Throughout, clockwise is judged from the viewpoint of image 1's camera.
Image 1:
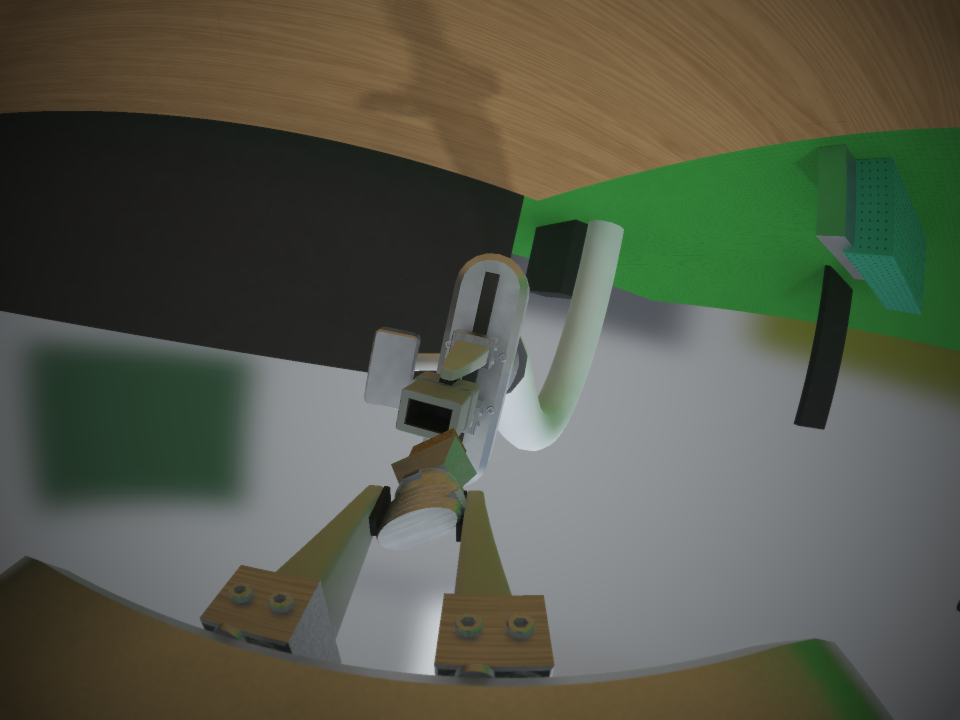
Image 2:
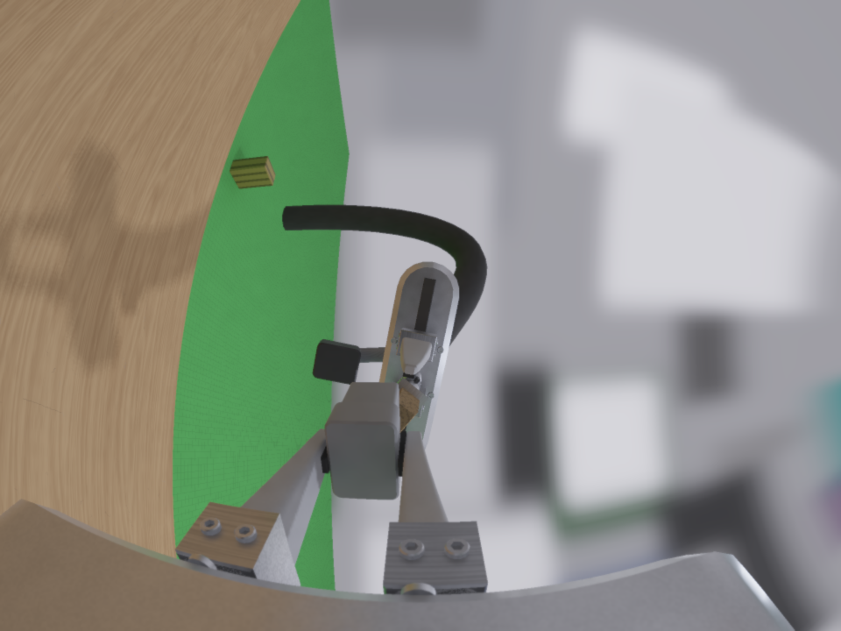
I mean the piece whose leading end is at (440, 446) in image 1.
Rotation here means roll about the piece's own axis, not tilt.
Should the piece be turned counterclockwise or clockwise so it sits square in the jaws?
Clockwise
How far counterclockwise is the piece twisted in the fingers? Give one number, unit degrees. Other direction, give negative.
27.8
